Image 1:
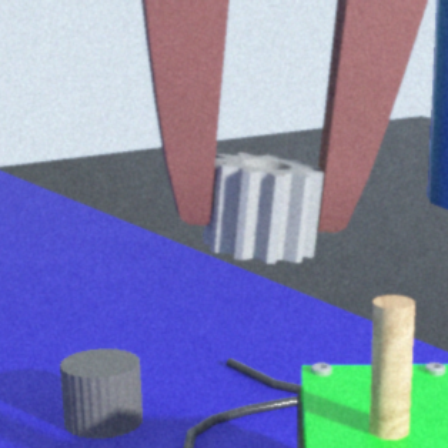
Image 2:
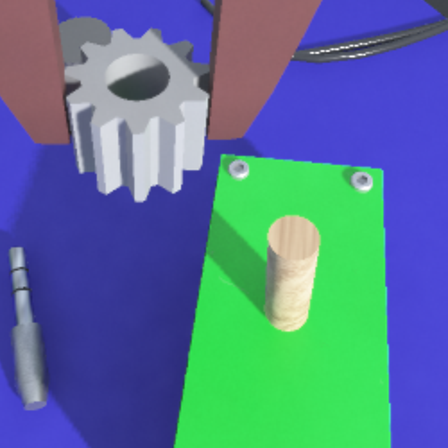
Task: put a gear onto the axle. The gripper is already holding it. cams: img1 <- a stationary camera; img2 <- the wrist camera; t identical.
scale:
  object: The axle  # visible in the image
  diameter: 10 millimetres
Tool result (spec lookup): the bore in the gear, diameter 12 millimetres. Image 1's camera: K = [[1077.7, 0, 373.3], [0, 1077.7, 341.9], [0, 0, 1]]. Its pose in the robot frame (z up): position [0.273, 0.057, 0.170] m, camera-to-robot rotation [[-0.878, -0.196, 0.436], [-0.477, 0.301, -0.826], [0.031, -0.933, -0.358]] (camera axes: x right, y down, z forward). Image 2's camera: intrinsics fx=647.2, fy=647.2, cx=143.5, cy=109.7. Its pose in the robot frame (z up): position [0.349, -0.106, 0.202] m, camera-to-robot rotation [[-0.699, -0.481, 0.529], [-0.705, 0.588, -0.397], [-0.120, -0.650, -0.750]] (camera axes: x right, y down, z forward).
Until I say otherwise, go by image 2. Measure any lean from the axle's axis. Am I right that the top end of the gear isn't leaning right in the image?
No

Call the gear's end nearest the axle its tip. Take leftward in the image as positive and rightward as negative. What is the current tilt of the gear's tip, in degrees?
6°
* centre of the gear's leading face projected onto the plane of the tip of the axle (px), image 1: [259, 287]

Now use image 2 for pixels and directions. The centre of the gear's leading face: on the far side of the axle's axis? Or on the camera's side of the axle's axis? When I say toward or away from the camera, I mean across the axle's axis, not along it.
far side
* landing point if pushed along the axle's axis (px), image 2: [144, 174]
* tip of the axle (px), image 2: [293, 237]
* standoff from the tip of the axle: 0.010 m
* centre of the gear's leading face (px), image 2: [139, 146]
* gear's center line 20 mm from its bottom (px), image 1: [267, 166]

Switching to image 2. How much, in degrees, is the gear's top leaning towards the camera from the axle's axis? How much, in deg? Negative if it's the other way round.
0
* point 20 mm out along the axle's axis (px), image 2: [300, 179]
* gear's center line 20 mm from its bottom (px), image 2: [137, 78]
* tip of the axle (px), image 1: [393, 302]
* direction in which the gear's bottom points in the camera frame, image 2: [0.01, 0.66, 0.75]
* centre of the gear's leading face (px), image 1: [258, 247]
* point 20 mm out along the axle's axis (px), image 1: [397, 221]
